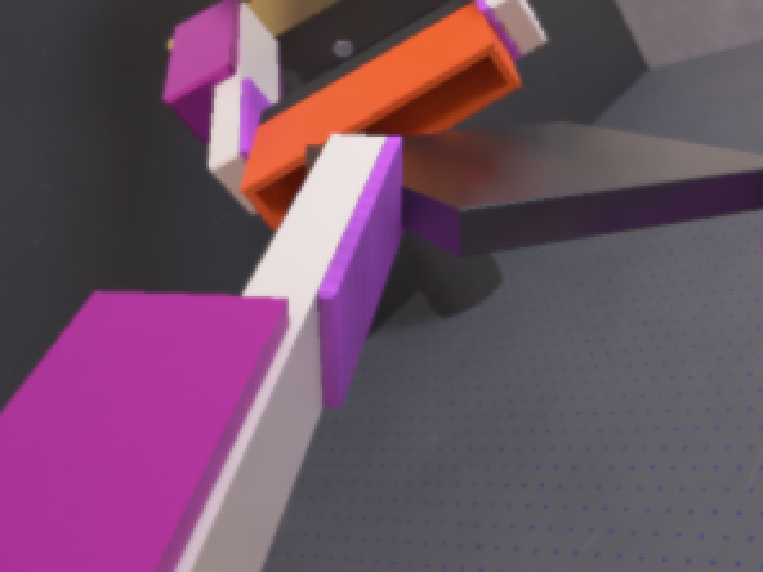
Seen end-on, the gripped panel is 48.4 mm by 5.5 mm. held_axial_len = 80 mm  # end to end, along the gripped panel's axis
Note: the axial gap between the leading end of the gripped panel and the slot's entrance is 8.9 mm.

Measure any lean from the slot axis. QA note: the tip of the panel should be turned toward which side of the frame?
Right
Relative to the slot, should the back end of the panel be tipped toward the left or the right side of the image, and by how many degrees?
Toward the left side, 16.0 degrees
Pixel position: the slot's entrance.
(384,137)
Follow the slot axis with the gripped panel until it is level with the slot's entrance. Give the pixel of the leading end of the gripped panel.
(440,130)
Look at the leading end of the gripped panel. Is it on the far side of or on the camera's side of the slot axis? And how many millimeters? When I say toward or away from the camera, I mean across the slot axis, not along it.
0 mm
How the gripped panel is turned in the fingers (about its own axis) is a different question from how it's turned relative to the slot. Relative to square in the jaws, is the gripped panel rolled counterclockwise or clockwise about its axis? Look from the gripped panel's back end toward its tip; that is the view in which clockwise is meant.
Counterclockwise
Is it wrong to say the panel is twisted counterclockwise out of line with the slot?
Yes
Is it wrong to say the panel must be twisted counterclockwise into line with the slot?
No
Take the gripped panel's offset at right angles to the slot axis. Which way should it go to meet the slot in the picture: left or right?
Left
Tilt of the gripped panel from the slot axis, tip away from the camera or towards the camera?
Away
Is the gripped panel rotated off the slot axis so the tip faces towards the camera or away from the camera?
Away
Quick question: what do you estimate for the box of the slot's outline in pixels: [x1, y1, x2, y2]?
[254, 54, 508, 220]
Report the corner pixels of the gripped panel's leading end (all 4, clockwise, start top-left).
(304,144), (562,121), (563,149), (306,176)
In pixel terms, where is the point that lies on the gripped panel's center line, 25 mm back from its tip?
(491,160)
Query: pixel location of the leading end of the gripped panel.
(443,147)
